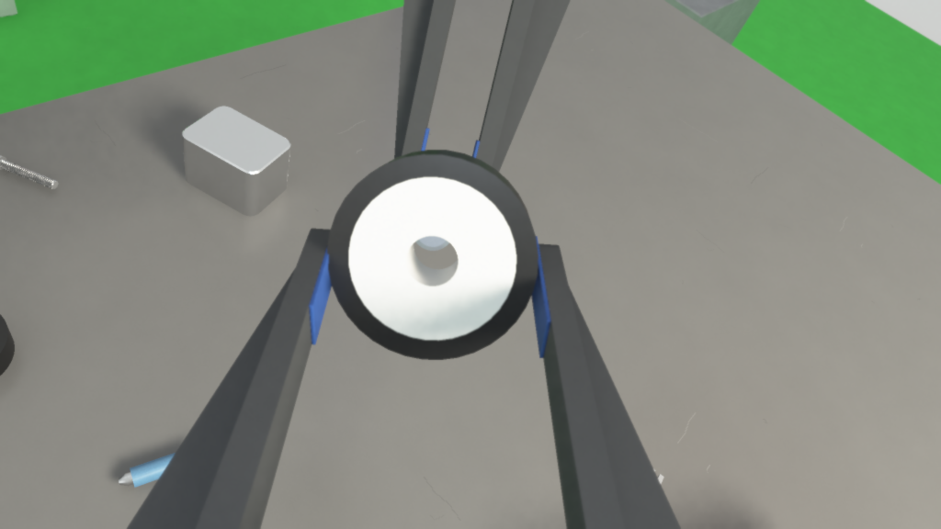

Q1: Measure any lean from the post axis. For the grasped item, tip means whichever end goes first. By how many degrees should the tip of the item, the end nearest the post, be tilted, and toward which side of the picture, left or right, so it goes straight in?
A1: 4° to the left
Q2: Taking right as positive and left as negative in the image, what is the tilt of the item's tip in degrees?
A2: 4°
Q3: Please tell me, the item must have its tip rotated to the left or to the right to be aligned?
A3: To the left.
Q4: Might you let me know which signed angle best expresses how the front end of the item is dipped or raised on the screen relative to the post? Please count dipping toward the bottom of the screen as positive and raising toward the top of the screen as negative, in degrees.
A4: -5°
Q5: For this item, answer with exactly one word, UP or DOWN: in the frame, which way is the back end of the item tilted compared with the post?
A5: DOWN
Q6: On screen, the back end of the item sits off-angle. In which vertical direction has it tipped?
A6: Down
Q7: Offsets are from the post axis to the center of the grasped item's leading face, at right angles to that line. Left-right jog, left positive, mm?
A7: 1.0 mm
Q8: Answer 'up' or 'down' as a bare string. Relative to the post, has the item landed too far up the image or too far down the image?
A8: down
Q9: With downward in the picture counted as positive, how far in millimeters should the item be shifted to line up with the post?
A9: -3.0 mm
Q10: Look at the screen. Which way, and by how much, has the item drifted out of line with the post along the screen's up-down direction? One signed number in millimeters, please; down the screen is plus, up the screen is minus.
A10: +3.0 mm
